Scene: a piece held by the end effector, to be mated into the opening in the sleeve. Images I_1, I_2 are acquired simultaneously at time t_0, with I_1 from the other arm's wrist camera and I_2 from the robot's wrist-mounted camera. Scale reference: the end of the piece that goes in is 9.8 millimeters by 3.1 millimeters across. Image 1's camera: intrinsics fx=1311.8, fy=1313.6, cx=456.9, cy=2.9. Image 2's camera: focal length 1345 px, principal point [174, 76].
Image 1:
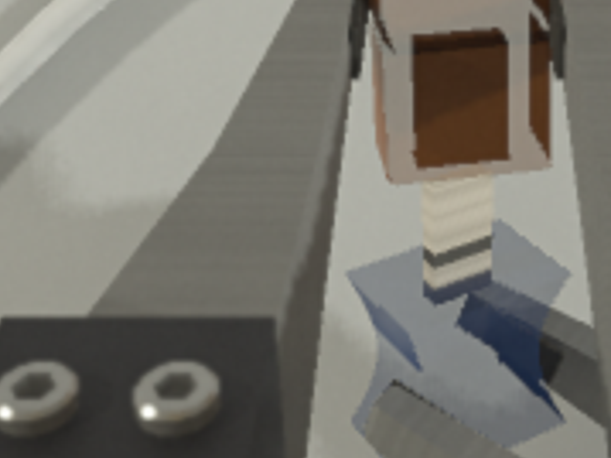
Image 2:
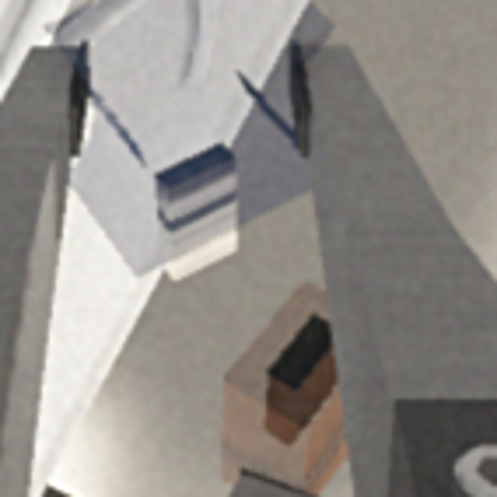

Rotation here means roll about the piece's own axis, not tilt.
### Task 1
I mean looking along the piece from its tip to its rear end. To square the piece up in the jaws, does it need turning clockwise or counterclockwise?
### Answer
counterclockwise
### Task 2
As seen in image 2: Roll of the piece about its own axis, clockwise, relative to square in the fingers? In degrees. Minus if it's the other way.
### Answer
-31
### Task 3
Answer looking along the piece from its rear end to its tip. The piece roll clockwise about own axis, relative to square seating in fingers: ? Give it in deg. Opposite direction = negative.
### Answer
-31
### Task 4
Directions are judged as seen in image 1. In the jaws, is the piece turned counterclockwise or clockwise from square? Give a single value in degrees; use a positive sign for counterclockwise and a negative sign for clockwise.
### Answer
-31
